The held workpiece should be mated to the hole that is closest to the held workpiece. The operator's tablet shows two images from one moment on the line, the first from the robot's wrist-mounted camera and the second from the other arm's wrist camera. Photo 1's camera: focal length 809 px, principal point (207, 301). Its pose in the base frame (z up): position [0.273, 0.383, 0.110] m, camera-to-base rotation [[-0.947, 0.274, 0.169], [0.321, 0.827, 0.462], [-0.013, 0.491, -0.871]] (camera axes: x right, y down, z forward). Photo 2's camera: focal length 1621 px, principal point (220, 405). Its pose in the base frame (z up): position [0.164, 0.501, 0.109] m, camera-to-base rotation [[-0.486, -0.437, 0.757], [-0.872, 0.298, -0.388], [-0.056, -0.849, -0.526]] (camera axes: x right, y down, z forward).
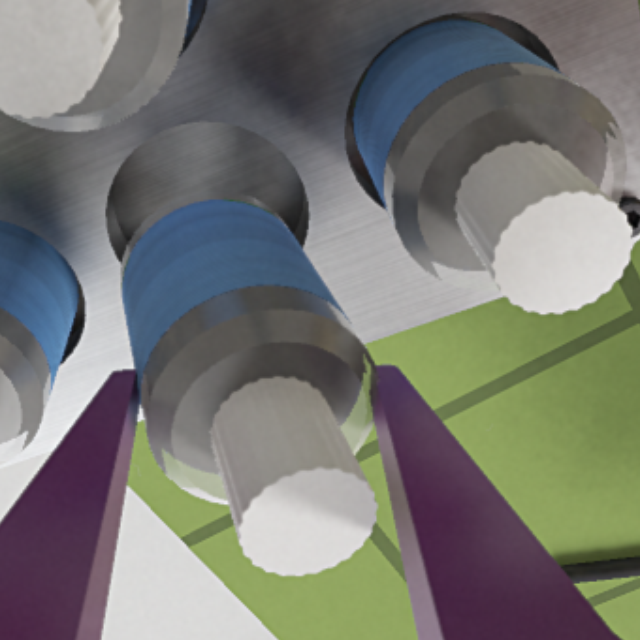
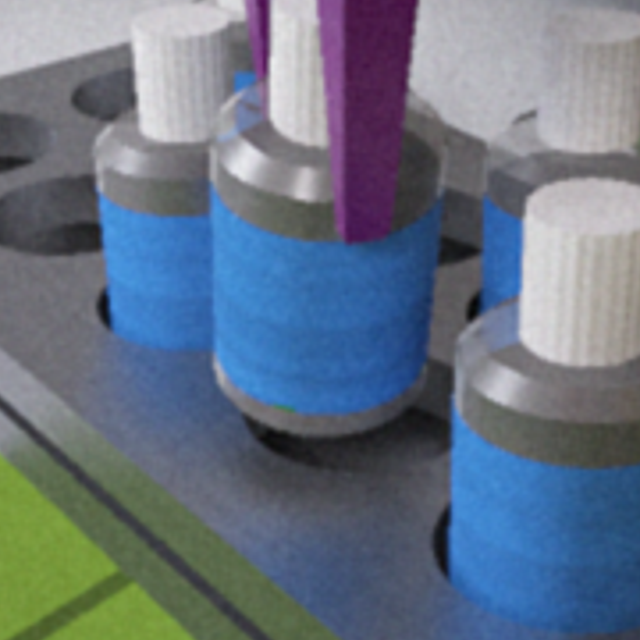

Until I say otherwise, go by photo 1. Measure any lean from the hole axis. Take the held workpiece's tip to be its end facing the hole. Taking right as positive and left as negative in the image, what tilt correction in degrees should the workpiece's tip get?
11°
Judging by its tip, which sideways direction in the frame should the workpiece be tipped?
Right
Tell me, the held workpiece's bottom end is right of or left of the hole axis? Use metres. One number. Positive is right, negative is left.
0.0002
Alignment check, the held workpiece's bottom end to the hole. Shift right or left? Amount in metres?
Left, 0.0002 m
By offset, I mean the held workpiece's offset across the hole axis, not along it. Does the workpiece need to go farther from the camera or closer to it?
Closer to the camera, by 4.4 mm.
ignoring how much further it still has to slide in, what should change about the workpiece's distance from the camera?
make it closer
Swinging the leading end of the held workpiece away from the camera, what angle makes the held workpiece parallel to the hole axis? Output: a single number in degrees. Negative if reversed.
-1
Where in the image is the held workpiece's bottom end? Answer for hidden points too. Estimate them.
(207, 268)
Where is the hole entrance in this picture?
(207, 221)
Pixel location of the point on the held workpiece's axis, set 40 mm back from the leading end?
(294, 488)
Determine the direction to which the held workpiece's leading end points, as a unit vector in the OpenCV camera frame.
[-0.17, -0.48, 0.86]
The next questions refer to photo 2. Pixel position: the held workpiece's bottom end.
(320, 378)
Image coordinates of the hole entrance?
(361, 405)
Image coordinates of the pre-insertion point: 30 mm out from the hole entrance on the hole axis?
(358, 141)
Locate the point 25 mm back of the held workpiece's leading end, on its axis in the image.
(327, 178)
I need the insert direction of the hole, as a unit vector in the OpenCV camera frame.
[0.06, 0.85, 0.53]
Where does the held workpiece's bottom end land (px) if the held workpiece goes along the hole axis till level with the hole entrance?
(320, 411)
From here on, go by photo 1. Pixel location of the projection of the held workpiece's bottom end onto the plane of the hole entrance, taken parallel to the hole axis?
(207, 253)
